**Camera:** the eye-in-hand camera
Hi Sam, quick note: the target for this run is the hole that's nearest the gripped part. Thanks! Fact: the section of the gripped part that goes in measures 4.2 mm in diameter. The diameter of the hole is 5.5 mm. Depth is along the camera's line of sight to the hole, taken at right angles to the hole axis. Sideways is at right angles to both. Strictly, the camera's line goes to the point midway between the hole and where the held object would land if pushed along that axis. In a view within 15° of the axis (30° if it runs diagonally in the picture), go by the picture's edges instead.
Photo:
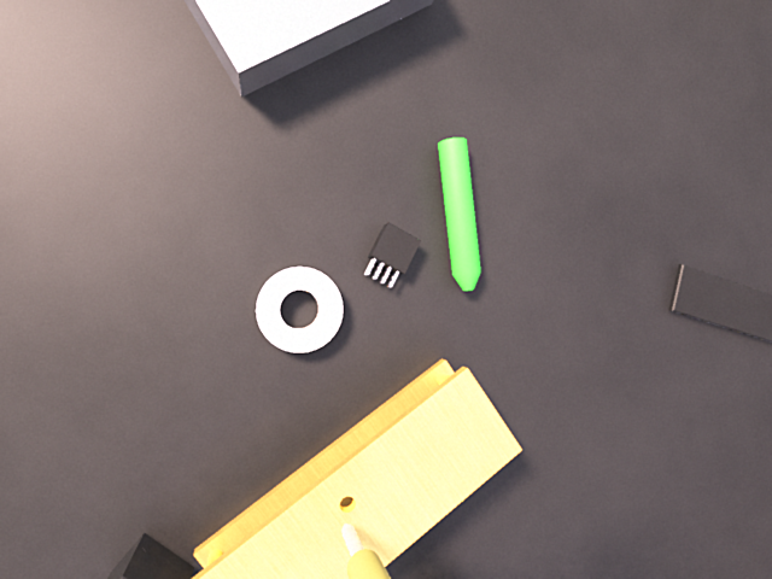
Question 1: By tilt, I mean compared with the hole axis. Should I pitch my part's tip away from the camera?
No.

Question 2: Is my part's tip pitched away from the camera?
Yes.

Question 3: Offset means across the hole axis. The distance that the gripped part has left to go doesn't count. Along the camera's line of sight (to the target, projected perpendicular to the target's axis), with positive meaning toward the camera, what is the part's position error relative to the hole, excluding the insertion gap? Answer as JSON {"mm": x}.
{"mm": -5.8}

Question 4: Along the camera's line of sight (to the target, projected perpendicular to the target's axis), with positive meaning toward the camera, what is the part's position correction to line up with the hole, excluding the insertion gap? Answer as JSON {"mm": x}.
{"mm": 5.8}
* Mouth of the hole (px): x=347, y=504
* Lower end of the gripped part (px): x=345, y=524
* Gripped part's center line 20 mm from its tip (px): x=355, y=547
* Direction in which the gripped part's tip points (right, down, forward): [-0.23, 0.11, 0.97]
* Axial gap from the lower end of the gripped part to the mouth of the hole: 0.2 mm
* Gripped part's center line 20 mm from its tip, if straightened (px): x=355, y=553
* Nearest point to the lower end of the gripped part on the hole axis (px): x=347, y=504
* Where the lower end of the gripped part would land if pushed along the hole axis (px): x=345, y=524
